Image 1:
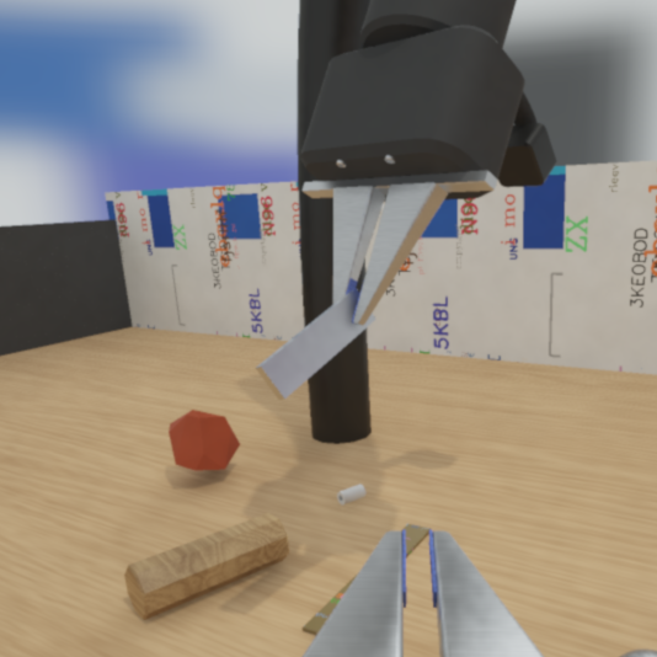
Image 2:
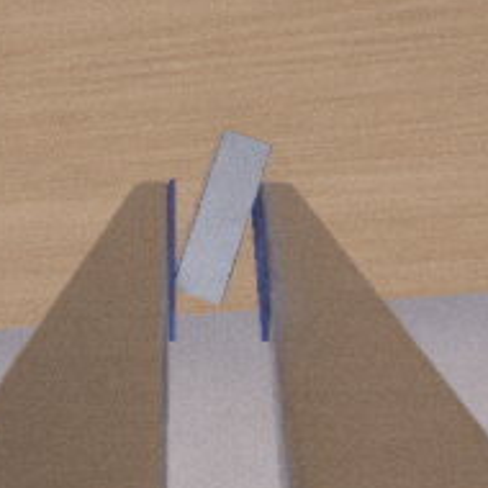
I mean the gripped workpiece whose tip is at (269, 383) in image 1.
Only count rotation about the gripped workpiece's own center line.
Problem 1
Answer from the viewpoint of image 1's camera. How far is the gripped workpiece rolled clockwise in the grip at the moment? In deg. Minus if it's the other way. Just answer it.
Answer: -19
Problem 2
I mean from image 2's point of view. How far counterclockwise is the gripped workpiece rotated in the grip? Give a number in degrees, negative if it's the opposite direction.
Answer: -19
